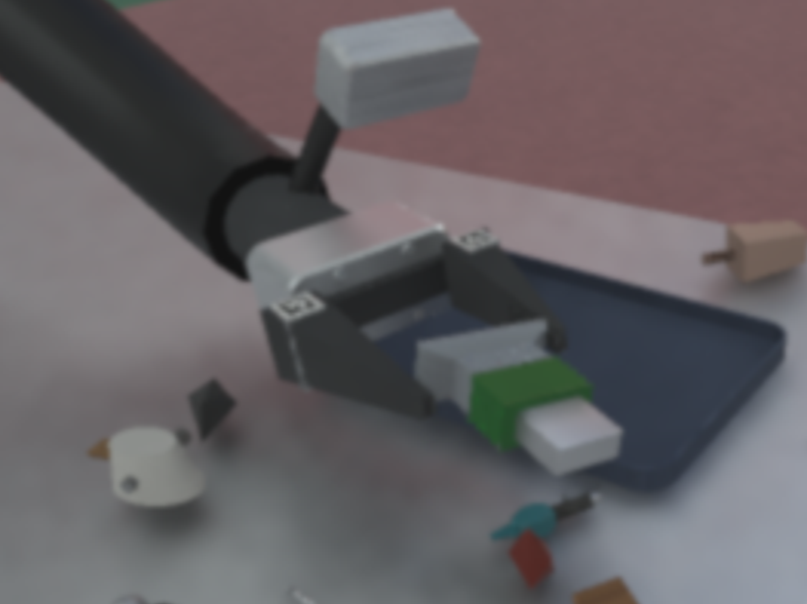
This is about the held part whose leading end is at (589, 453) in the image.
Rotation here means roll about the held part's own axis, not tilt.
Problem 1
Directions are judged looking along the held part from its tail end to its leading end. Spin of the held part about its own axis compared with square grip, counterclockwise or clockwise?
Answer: counterclockwise

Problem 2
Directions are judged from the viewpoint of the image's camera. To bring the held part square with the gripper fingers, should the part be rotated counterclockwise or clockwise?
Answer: counterclockwise
